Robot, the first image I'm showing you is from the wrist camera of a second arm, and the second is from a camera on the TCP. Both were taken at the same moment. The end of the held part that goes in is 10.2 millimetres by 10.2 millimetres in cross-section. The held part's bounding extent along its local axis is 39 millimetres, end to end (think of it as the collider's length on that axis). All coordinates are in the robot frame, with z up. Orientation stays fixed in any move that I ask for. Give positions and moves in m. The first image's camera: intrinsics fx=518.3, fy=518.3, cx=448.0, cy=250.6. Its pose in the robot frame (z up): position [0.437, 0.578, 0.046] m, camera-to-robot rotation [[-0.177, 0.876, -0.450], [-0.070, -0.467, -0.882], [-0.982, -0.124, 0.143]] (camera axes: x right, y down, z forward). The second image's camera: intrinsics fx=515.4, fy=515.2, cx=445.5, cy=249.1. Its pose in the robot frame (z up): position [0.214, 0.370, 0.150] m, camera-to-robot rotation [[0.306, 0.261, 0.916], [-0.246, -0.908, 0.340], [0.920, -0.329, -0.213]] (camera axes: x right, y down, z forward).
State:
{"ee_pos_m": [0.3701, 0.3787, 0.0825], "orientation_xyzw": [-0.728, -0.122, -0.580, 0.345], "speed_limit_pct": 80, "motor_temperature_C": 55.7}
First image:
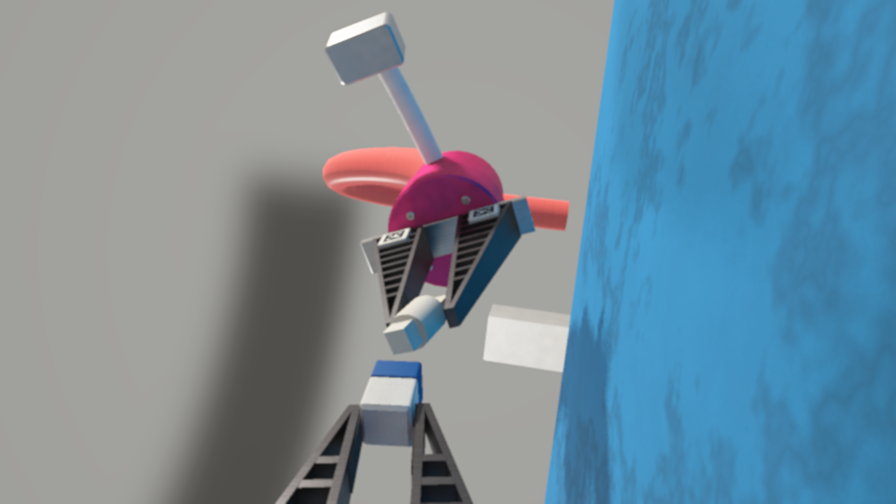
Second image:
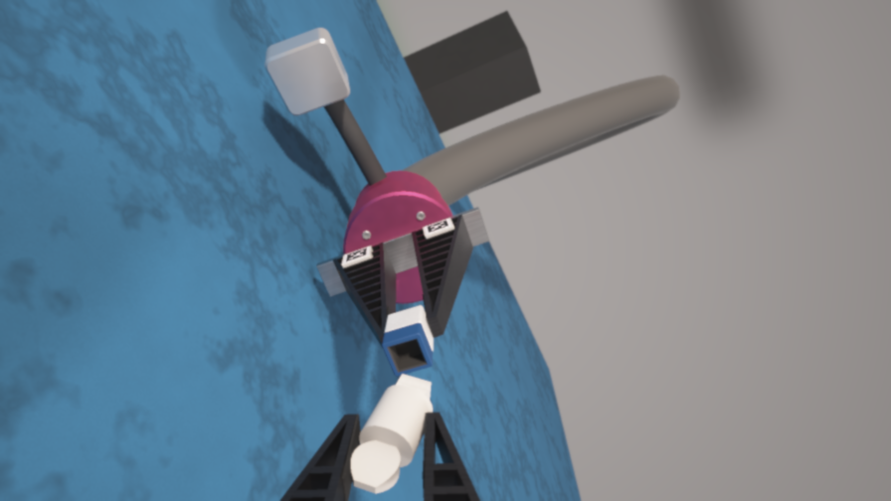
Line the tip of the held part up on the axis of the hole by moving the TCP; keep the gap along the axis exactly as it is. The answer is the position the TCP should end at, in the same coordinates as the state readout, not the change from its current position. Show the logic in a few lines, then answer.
Now at [0.3701, 0.3787, 0.0825]
Move by [-0.0004, -0.0002, -0.0047]
x: 0.3701 - 0.0004 = 0.3697
y: 0.3787 - 0.0002 = 0.3785
z: 0.0825 - 0.0047 = 0.0778
Answer: [0.3697, 0.3785, 0.0778]
